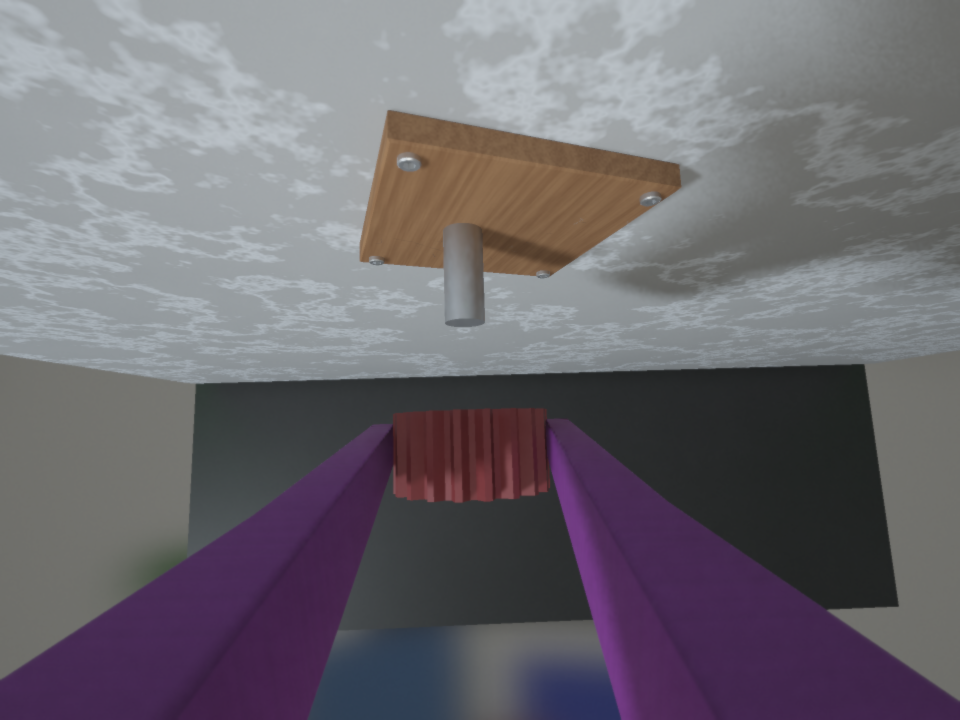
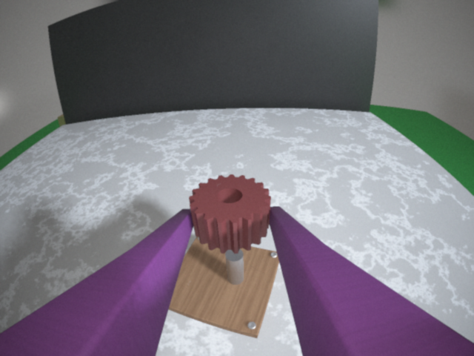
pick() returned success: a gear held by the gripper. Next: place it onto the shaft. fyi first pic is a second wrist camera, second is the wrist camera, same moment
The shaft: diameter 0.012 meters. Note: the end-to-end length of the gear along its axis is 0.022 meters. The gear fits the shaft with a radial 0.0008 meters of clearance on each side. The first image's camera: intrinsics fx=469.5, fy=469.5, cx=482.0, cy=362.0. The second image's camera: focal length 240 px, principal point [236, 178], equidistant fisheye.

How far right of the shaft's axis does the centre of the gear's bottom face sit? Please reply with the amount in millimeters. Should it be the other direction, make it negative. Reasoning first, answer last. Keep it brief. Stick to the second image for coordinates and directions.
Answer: Leading end at [231, 225], shaft at [234, 254]
Gap along the axis ≈ 26.4 mm
Pushed straight on, it lands at [233, 254]
Its miss has a component of 1.1 px left
Scale that way ≈ 1.51 px/mm
Offset = 1.1 / 1.51 = 0.7 mm
Answer: -0.7

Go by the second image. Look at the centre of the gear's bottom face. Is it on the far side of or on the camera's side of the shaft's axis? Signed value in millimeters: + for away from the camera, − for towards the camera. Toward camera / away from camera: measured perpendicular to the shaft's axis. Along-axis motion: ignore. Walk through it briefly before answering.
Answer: The second image: leading end at [231, 225], shaft at [234, 254]
The first image: leading end at [470, 411], shaft at [465, 322]
Let g be the gap along the axis, d the offset away from the second image's camera, and s the offset to the right in the second image
s ≈ -0.7 mm
In the second image it looks 17.1 mm out along the axis: 0.64 g + 0.77 d = 17.1
In the first image it looks 25.8 mm out along the axis: 0.98 g + 0.22 d + 0.02 s = 25.8
Solving: g = 26.3 mm, d = 0.4 mm
Answer: +0.4
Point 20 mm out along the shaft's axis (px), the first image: [466, 389]
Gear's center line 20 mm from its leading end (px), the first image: [472, 482]
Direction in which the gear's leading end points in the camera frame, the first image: [-0.03, -0.99, 0.13]
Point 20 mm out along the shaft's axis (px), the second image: [233, 233]
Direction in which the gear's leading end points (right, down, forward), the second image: [0.03, 0.85, 0.53]
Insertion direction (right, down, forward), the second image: [0.03, 0.85, 0.53]
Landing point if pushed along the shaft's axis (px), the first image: [467, 323]

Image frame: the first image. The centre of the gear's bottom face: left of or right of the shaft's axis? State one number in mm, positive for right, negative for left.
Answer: +0.8

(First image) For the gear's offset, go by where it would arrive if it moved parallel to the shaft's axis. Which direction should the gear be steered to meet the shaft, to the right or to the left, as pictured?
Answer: It should be steered to the left.
